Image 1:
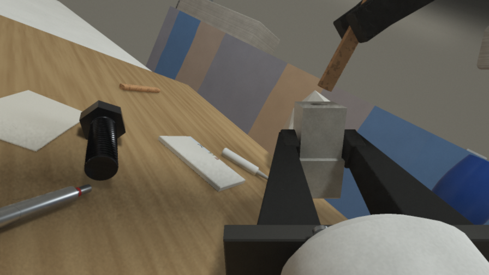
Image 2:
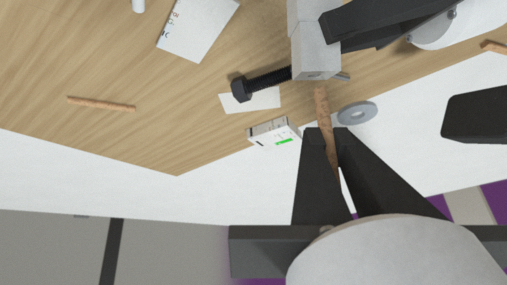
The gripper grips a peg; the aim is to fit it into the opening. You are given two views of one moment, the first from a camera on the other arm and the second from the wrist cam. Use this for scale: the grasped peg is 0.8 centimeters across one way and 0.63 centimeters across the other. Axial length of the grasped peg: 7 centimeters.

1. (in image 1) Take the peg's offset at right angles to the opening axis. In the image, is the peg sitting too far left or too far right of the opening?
Right
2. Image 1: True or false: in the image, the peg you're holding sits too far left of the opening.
False
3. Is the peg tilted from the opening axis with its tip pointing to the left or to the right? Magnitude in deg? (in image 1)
Left, 24 deg
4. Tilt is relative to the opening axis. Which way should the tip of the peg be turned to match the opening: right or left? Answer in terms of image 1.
Right
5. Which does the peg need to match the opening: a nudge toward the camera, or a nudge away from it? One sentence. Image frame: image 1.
It needs a nudge away from the camera.
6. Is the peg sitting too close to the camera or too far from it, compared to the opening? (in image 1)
Too close
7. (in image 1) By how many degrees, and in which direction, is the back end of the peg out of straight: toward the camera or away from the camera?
12°, away from the camera
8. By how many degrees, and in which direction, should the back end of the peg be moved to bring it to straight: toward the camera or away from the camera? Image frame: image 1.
12°, toward the camera
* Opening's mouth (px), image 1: (318, 104)
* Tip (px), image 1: (324, 88)
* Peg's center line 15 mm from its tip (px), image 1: (339, 61)
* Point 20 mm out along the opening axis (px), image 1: (322, 65)
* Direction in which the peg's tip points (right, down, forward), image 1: [-0.44, 0.88, 0.19]
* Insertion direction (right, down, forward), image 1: [0.00, 0.96, 0.29]
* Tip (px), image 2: (320, 90)
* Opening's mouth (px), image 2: (315, 75)
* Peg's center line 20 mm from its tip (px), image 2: (324, 120)
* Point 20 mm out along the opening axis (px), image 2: (316, 110)
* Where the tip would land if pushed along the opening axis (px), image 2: (319, 75)
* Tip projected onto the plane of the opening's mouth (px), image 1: (322, 105)
